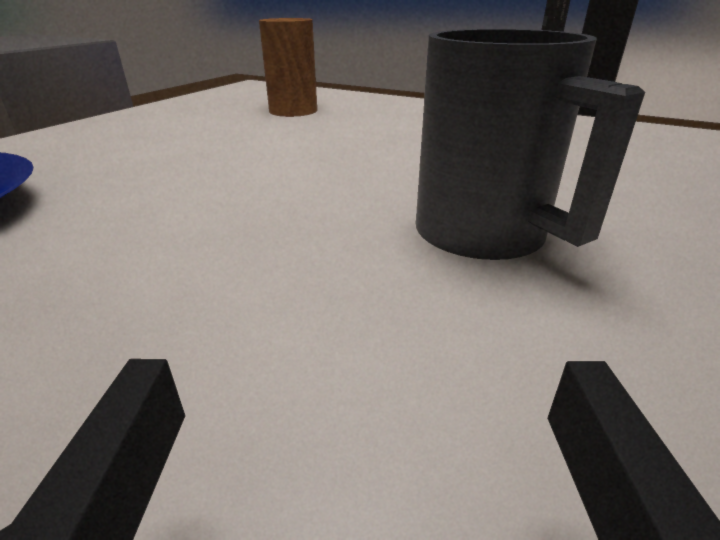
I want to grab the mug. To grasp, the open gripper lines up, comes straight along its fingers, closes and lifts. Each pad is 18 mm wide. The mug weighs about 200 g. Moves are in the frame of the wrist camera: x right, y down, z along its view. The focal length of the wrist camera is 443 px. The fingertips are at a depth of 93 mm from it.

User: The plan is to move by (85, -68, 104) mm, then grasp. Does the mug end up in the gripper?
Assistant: Yes.

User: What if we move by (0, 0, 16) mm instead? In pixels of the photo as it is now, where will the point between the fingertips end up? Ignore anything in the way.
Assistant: (364, 373)

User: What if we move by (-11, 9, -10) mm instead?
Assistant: (309, 456)

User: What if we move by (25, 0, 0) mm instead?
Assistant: (484, 390)

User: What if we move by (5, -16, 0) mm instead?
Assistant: (390, 313)

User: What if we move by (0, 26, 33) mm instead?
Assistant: (364, 452)
